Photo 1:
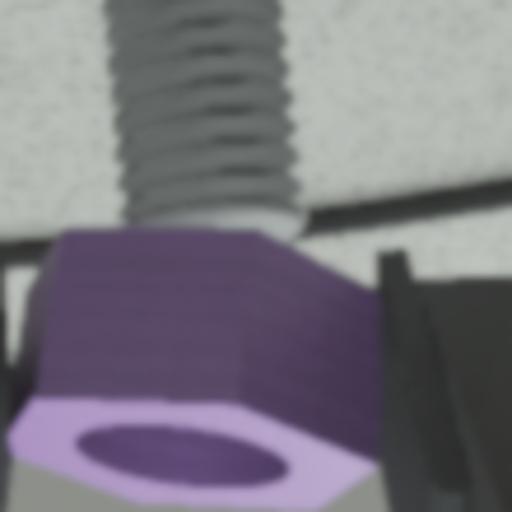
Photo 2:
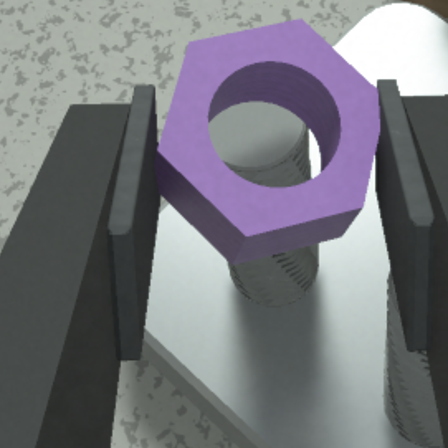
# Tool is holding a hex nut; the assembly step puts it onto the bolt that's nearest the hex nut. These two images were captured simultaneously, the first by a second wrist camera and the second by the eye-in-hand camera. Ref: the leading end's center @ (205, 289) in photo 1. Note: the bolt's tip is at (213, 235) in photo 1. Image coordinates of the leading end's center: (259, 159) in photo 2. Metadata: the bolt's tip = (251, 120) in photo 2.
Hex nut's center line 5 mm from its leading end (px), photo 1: (192, 387)
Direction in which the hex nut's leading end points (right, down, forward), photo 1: [0.12, -0.92, 0.38]
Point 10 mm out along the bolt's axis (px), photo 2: (242, 61)
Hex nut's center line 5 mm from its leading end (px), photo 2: (268, 138)
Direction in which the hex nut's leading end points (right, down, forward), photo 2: [-0.17, 0.40, 0.90]
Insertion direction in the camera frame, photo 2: [0.05, 0.52, 0.86]
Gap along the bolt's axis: 4.1 mm
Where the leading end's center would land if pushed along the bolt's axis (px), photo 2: (262, 181)
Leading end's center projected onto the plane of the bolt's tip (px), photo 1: (198, 206)
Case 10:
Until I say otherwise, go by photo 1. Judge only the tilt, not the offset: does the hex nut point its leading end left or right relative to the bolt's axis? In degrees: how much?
Right, 12°
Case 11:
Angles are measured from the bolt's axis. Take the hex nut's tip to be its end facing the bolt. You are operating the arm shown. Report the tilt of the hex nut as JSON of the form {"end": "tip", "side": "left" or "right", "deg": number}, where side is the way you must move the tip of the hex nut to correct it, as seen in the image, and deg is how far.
{"end": "tip", "side": "left", "deg": 12}
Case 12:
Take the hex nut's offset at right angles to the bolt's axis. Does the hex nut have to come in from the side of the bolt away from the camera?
No
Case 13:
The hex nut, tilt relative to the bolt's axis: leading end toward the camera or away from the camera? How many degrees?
Away, 8°
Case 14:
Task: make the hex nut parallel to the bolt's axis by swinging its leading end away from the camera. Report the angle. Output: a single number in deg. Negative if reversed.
-8
